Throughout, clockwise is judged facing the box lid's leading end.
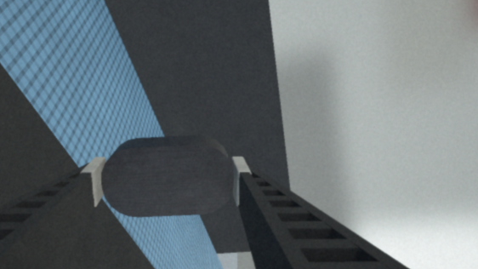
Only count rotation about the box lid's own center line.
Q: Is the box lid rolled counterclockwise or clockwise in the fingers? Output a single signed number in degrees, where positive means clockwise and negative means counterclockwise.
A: +3
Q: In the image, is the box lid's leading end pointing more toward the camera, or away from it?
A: away
